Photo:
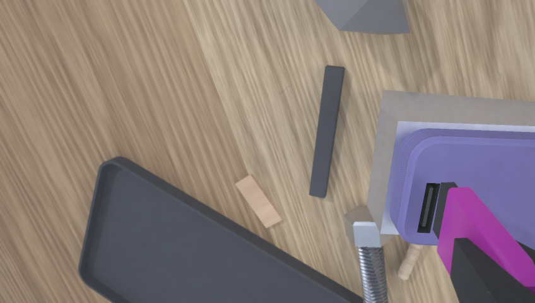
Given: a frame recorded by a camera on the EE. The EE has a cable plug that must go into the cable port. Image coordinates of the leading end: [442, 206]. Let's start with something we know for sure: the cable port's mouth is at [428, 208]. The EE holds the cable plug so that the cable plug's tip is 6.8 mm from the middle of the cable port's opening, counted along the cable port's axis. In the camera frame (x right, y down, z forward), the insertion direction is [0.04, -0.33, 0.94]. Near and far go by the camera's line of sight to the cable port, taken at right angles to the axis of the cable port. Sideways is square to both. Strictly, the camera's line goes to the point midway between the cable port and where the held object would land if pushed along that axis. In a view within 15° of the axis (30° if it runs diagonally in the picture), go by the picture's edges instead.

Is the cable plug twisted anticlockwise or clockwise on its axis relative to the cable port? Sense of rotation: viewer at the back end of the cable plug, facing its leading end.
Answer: anticlockwise
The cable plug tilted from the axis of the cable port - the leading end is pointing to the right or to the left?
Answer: right
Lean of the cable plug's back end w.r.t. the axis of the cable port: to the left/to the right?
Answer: left
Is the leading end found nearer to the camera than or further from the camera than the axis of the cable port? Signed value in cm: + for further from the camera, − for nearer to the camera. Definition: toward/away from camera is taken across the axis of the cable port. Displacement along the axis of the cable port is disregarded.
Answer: -0.24
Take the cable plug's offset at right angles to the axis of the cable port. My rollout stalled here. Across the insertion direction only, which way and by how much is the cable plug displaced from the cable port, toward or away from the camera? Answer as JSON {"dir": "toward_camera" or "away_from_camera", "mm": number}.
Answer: {"dir": "toward_camera", "mm": 2.4}
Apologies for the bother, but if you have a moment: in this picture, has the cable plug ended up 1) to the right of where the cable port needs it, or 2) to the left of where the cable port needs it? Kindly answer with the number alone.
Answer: 1
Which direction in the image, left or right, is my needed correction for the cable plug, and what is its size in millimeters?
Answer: Left, 4.3 mm
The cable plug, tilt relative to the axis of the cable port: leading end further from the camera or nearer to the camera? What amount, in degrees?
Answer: 6 deg nearer
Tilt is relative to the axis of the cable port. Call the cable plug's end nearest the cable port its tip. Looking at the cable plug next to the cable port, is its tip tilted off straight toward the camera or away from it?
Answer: Its tip is tilted off toward the camera.
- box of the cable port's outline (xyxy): [416, 182, 440, 233]
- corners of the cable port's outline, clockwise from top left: [426, 182], [440, 183], [429, 233], [416, 232]
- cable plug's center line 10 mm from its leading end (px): [455, 225]
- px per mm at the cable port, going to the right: 2.8
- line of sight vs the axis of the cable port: 35 deg
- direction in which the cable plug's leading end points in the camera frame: [0.04, -0.46, 0.89]
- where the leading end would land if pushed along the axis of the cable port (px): [434, 197]
